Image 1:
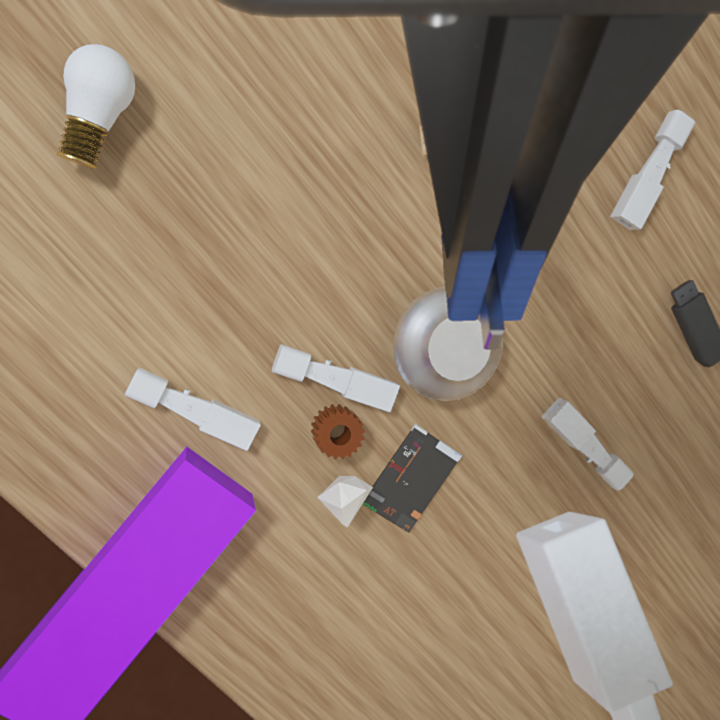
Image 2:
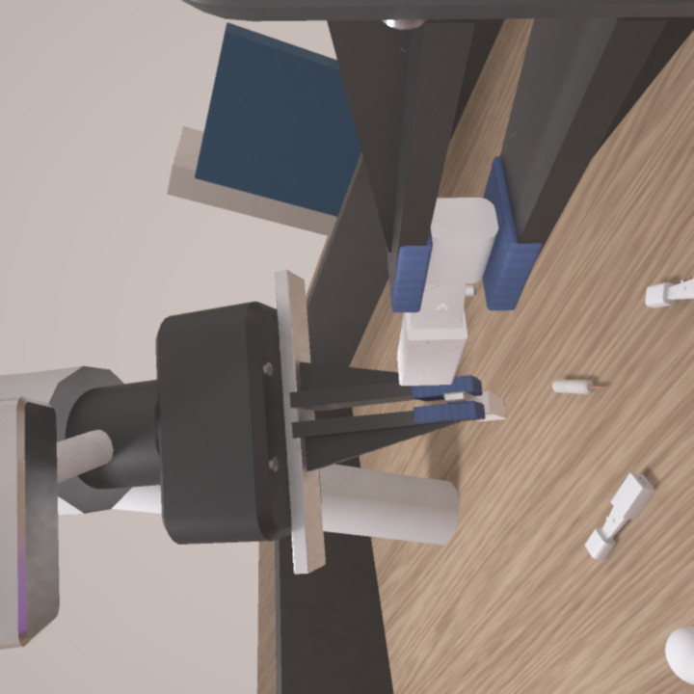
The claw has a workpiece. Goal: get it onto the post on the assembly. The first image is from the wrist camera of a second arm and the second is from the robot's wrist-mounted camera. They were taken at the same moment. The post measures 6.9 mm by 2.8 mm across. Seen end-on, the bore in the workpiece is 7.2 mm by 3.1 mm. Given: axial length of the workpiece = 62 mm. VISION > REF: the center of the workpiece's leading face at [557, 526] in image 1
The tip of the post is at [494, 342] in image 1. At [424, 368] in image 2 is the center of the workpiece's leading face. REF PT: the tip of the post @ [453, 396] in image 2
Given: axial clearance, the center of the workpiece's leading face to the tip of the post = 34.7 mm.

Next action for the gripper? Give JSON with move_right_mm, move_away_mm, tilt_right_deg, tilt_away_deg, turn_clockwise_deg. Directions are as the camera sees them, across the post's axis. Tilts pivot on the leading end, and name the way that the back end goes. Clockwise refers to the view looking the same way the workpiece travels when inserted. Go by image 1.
{"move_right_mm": -6.4, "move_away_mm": 0.7, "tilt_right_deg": -14, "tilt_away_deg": -25, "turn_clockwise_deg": 0}
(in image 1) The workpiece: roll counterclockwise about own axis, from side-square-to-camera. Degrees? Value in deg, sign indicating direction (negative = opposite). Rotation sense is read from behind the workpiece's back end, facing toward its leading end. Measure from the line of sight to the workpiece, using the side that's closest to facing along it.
-16
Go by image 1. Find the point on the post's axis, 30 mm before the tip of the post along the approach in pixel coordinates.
[512, 501]
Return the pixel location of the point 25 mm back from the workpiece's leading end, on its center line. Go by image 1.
[620, 682]
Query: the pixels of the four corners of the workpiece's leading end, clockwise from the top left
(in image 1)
[514, 533], [569, 510], [606, 518], [542, 544]
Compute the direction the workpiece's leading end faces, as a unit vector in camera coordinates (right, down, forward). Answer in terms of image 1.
[-0.35, -0.93, 0.11]
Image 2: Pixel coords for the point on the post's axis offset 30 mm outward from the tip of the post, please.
[437, 390]
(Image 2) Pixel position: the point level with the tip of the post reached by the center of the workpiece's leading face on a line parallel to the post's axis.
[445, 379]
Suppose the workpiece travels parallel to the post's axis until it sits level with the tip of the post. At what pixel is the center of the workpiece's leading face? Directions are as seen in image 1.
[529, 335]
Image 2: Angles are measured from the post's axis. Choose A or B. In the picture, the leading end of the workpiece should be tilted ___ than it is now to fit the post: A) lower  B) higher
B
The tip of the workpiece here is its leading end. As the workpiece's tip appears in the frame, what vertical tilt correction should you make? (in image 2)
Tip tilted up
